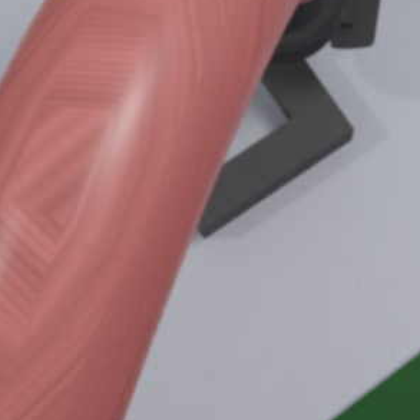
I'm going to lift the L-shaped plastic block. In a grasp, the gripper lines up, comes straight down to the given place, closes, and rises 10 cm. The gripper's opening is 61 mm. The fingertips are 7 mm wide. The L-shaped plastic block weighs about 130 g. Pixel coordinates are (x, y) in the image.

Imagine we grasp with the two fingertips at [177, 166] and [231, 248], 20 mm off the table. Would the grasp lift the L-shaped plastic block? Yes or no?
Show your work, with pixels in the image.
Way in: clear.
The fingers overlap it by 15 mm from their tips.
Width at the pads: 26 mm
Once gripped, the pads press on it head-on.
Weight: about 130 g
Center of mass: [273, 141], 59 mm horizontally from the middle of where it's gripped
The pads can hold that.
Answer: Yes
